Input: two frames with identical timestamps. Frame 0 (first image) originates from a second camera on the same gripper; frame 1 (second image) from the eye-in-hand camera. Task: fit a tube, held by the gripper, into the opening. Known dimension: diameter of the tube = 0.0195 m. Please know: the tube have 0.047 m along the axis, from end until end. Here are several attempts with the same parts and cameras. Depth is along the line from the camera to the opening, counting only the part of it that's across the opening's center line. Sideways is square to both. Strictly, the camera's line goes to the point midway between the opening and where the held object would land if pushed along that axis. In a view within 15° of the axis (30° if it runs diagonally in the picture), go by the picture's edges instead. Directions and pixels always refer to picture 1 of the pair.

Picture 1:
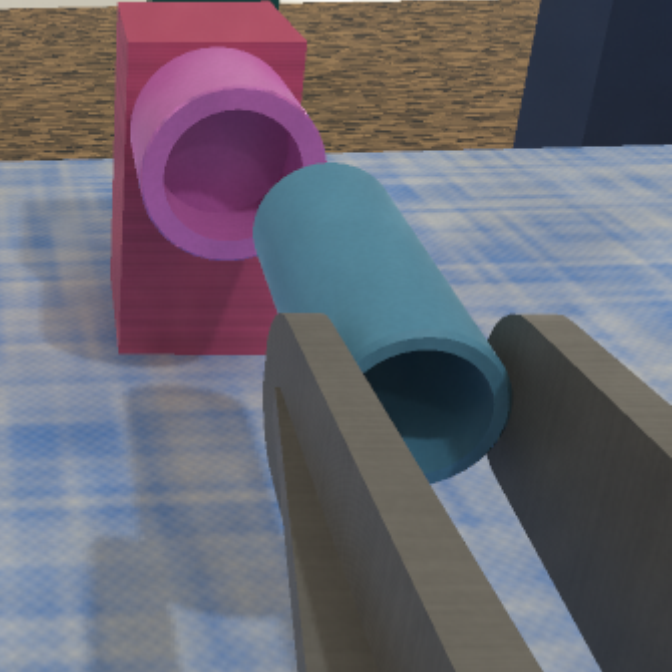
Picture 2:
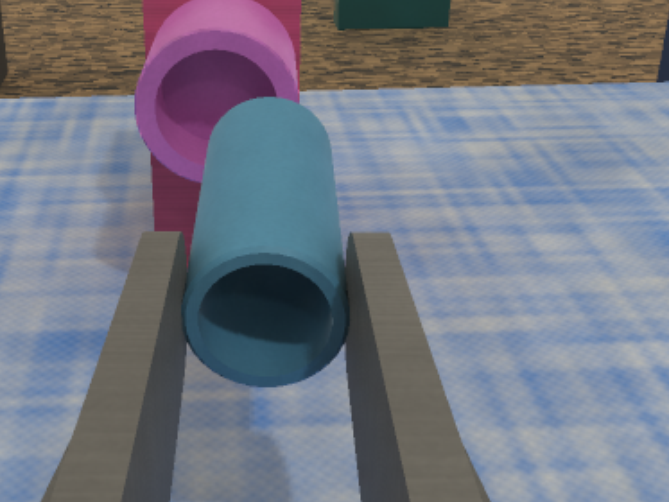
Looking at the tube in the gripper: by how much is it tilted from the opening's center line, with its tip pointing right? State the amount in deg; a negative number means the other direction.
2
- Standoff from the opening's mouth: 22 mm

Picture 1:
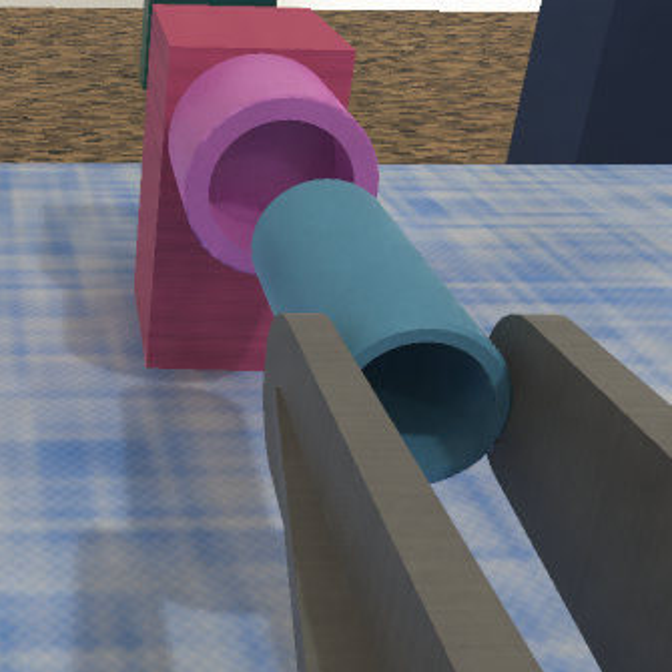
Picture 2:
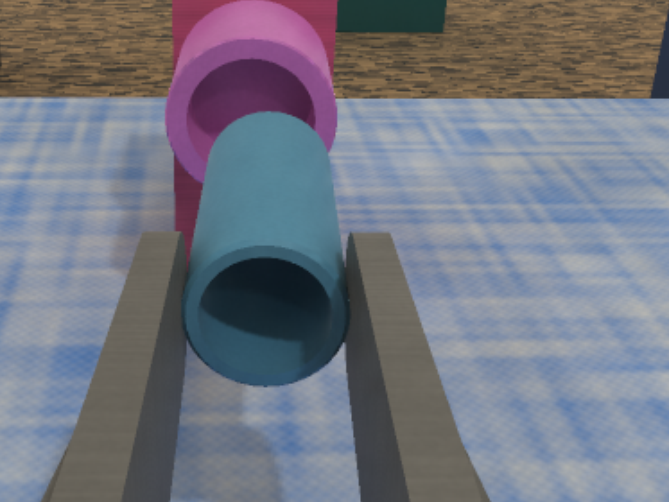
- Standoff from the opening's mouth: 15 mm

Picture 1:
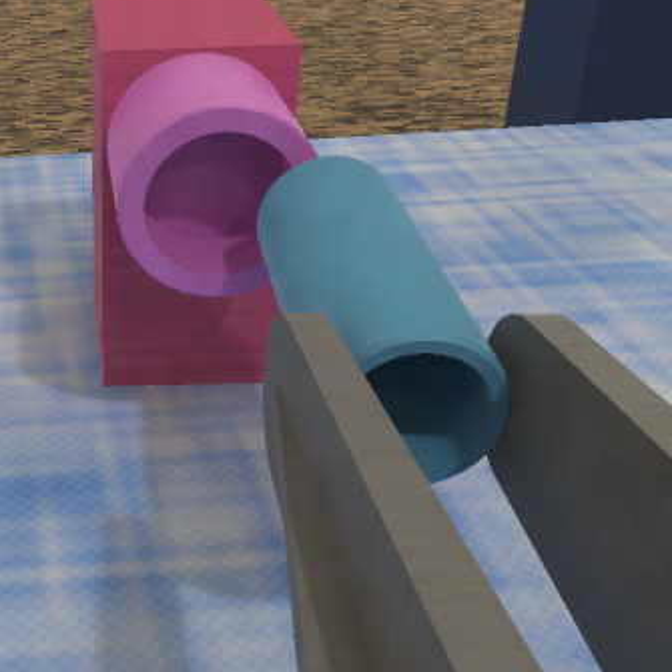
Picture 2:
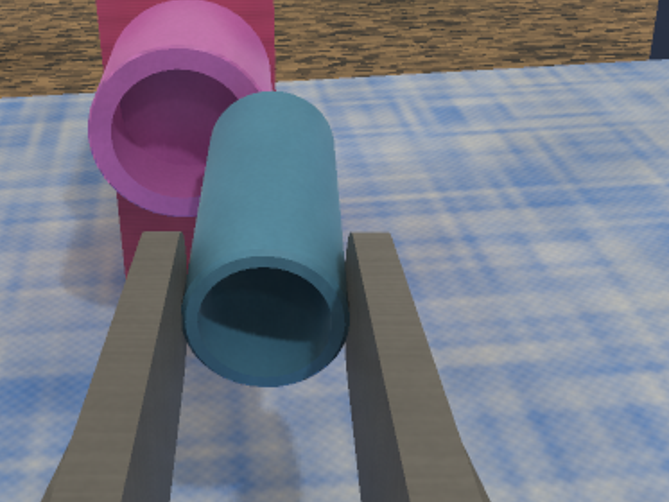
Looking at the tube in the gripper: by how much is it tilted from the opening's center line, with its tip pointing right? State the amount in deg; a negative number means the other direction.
3
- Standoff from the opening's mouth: 2 mm
